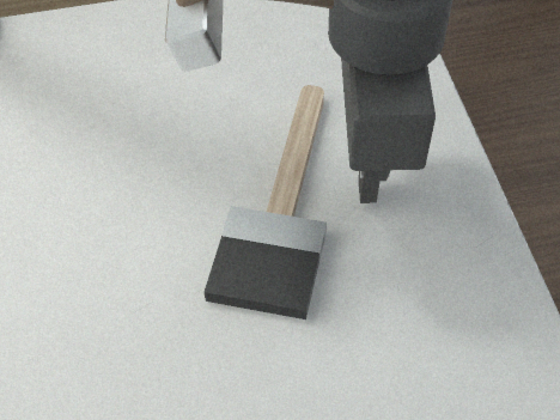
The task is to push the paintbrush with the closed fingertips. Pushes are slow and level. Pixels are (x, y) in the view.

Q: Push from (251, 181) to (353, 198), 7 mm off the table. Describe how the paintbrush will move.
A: It slides, and turns clockwise by about 40° (seen from above).
